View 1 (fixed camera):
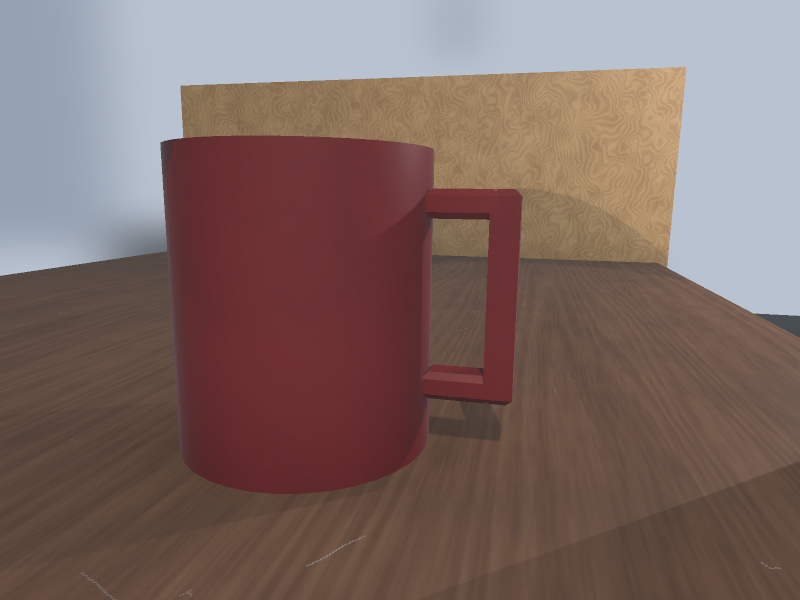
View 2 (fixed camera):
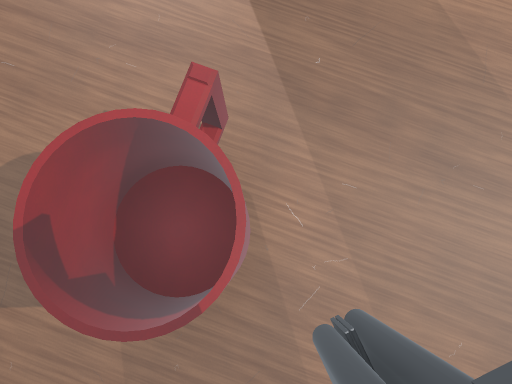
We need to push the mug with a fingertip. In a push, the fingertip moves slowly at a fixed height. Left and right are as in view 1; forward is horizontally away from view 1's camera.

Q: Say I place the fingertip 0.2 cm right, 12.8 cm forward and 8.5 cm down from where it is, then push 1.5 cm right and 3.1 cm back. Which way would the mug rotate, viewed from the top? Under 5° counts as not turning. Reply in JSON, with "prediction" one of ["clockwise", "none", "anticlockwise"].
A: {"prediction": "none"}
